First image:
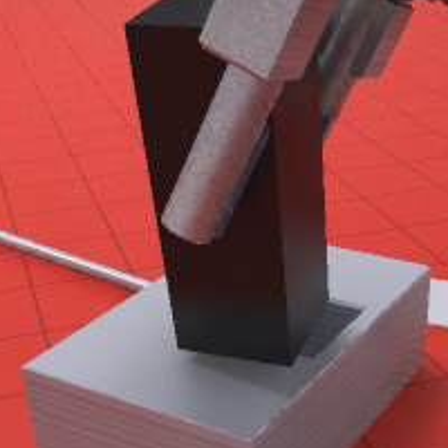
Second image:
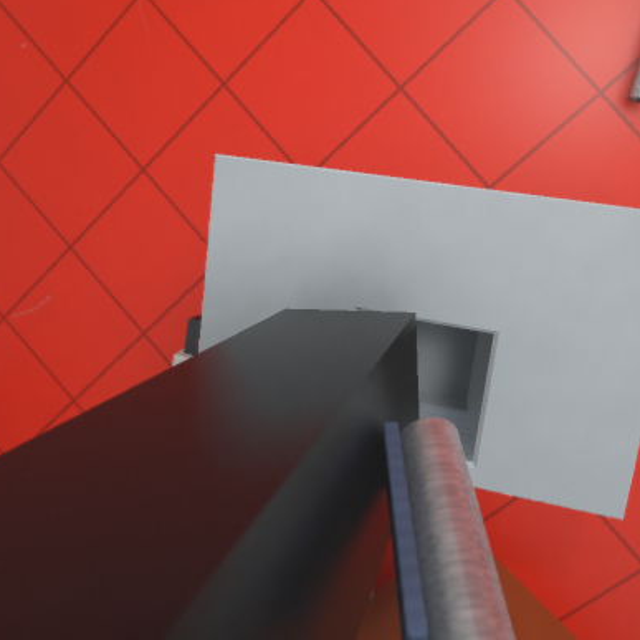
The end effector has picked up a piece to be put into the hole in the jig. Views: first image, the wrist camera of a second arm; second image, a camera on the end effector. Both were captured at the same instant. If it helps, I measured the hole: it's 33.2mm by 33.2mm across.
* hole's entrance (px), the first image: (288, 318)
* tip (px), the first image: (255, 324)
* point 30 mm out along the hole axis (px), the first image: (286, 221)
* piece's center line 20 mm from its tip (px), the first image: (249, 261)
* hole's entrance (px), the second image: (415, 387)
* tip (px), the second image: (351, 377)
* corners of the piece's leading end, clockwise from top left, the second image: (285, 308), (415, 312), (420, 449), (293, 435)
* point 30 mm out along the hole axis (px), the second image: (402, 456)
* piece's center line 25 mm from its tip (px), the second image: (307, 427)
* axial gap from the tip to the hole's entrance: 4.9 mm
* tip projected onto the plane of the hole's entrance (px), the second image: (355, 369)
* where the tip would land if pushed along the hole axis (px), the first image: (256, 339)

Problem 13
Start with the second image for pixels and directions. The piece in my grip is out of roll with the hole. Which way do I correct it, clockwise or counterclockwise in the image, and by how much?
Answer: Clockwise, by 10°.

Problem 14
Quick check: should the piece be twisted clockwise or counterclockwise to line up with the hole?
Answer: clockwise

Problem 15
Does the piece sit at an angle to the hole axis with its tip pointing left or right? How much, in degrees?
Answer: 6° right

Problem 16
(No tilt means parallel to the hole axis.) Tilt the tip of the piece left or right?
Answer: Left

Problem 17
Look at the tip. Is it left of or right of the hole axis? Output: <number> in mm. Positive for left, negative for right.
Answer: 15.4

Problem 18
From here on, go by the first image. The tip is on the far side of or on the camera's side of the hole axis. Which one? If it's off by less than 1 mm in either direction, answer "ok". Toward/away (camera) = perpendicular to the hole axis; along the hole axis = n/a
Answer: camera's side

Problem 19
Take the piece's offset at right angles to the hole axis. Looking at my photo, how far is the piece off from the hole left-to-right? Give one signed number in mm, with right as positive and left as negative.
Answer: -9.4 mm

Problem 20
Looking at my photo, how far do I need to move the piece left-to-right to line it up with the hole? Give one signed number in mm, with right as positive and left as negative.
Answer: +9.4 mm
